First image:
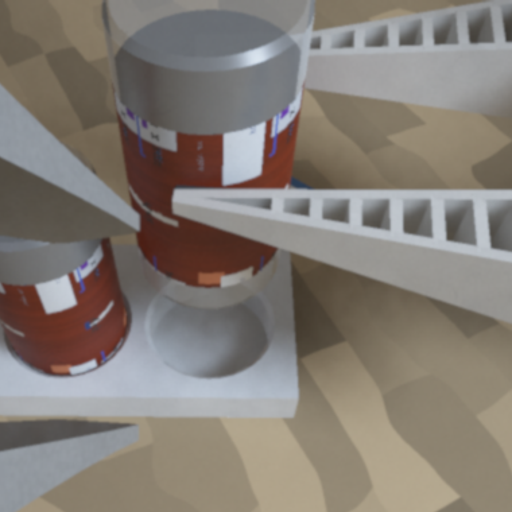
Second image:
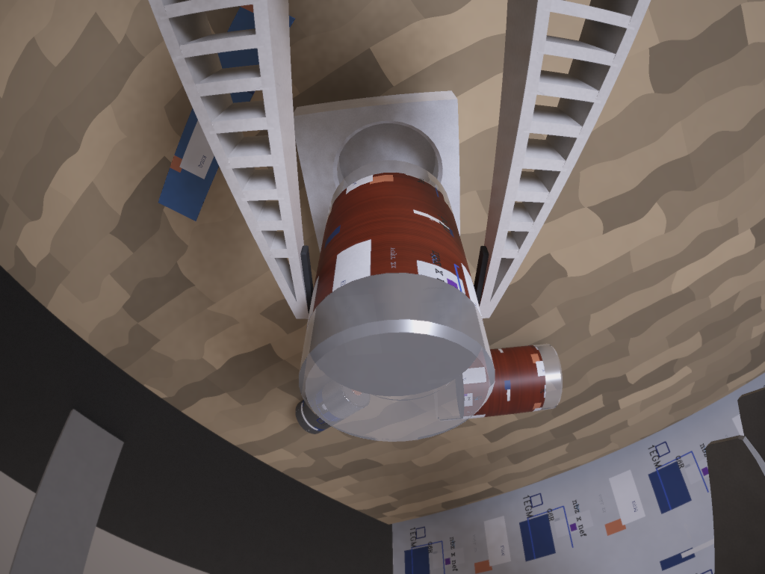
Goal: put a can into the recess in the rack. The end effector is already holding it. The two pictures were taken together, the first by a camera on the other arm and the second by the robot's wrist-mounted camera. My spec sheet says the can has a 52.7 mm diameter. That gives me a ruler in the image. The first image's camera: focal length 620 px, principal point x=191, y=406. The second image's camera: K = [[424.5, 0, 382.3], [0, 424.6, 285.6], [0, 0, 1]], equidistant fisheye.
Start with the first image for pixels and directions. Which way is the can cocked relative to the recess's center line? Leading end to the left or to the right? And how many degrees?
0°
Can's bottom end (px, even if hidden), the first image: x=209, y=255
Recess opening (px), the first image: x=209, y=322
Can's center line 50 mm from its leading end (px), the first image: x=208, y=147
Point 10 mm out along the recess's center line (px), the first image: x=209, y=309
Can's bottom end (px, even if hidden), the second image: x=390, y=214
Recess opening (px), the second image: x=387, y=172
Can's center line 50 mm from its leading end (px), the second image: x=393, y=287
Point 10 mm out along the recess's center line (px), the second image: x=388, y=181
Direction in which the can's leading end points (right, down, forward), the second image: [-0.01, -0.63, 0.77]
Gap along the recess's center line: 44.1 mm
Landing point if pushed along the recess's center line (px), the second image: x=388, y=173
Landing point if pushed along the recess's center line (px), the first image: x=209, y=322
